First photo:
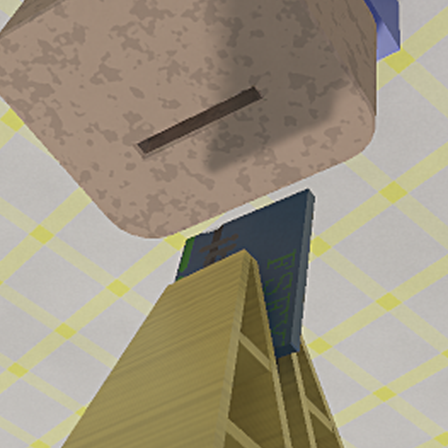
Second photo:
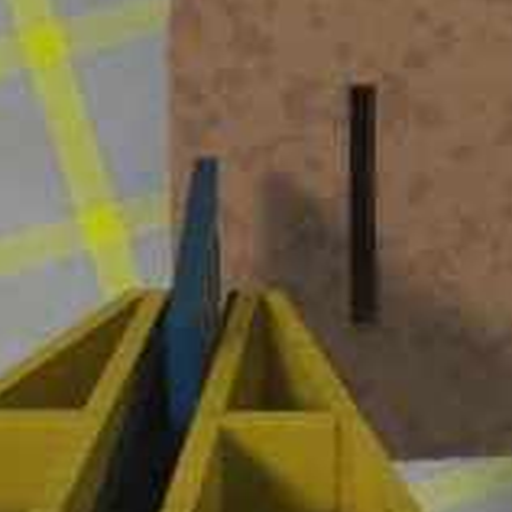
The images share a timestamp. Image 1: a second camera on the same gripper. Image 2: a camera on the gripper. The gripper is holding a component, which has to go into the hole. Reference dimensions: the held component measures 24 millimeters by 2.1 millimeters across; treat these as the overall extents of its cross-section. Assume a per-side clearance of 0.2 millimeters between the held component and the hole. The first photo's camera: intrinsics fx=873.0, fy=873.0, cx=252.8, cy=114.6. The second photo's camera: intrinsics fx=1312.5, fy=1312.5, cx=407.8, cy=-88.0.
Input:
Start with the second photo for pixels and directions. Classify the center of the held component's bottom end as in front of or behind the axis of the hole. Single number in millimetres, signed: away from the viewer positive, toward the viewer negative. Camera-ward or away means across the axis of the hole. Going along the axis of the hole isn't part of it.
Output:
2.2
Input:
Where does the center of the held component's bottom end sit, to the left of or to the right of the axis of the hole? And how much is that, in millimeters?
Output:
14.6 mm left
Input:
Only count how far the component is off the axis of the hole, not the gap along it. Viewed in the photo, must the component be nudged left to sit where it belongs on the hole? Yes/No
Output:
No
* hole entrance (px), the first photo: (197, 123)
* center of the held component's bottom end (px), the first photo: (248, 218)
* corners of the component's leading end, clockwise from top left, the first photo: (186, 238), (308, 187), (315, 196), (193, 246)
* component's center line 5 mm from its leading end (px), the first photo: (244, 238)
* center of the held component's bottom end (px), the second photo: (208, 285)
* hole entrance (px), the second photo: (363, 208)
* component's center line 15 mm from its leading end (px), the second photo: (200, 368)
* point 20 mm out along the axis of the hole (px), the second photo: (380, 298)
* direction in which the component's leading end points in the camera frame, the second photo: [-0.10, -0.15, 0.98]
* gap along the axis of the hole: 10.5 mm
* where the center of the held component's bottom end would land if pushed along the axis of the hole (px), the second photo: (213, 239)
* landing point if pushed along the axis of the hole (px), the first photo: (256, 178)
